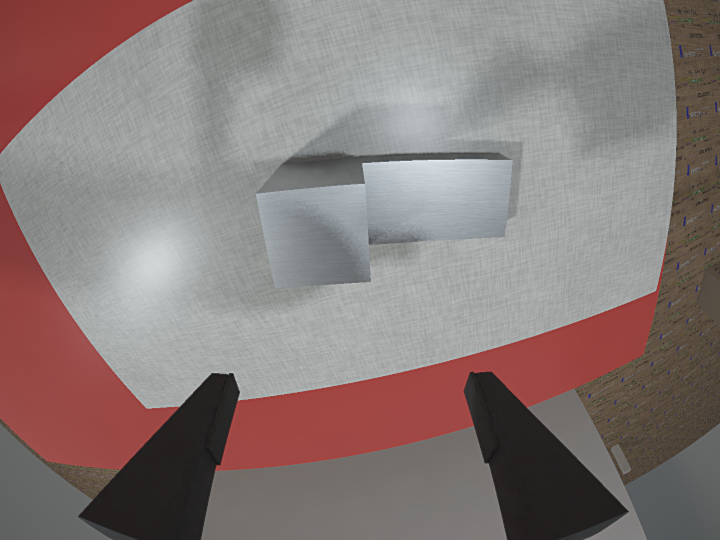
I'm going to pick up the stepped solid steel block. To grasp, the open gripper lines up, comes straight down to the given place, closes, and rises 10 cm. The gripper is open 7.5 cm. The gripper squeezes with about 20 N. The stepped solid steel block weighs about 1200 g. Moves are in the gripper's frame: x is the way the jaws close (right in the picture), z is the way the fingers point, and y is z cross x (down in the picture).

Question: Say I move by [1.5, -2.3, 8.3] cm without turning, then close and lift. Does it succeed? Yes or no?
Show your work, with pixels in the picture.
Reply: Open fingertips: [304, 219] and [456, 220]
Their height above the table: 2.4 cm
Way in: a finger hits the stepped solid steel block at [296, 253].
Answer: No
